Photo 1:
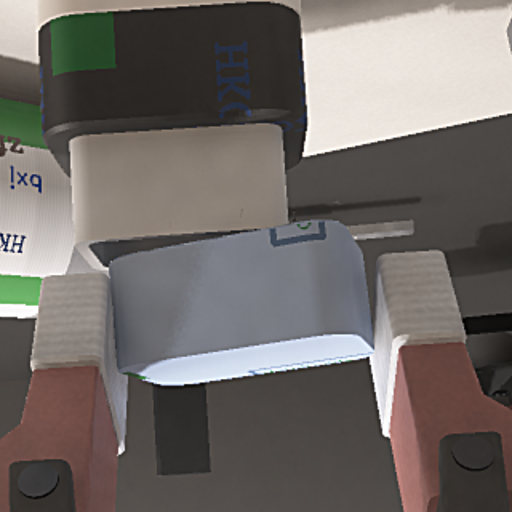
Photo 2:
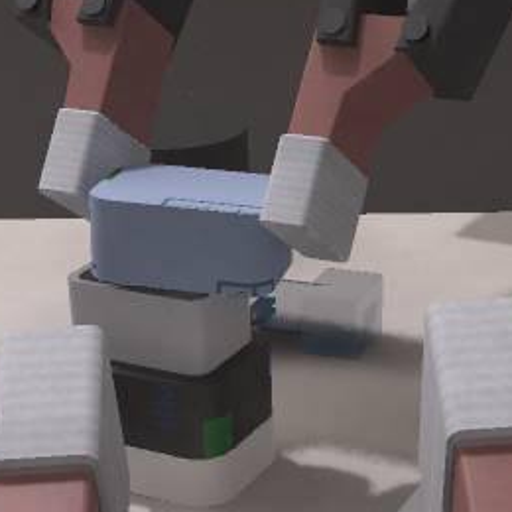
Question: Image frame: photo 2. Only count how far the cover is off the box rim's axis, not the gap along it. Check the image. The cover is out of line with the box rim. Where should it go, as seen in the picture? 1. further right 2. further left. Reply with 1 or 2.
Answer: 2

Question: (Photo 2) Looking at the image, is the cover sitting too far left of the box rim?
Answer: No

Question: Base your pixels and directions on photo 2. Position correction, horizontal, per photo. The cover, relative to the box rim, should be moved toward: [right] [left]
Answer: Left

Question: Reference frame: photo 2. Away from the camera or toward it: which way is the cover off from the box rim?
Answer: toward

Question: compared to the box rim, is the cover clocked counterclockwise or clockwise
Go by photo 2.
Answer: counterclockwise

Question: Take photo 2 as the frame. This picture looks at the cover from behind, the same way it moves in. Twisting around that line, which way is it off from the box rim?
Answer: Counterclockwise.

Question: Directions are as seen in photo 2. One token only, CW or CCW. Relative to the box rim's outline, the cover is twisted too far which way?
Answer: CCW

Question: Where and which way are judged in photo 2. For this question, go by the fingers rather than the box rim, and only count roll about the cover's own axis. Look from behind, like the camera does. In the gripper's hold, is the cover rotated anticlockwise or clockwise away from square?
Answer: It's rotated anticlockwise by 15 degrees.

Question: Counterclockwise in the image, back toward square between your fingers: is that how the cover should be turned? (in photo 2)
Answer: No

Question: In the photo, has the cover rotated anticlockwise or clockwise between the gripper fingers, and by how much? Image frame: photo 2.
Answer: It has rotated 15° anticlockwise between the fingers.

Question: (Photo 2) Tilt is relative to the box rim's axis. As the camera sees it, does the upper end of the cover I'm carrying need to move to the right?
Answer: No
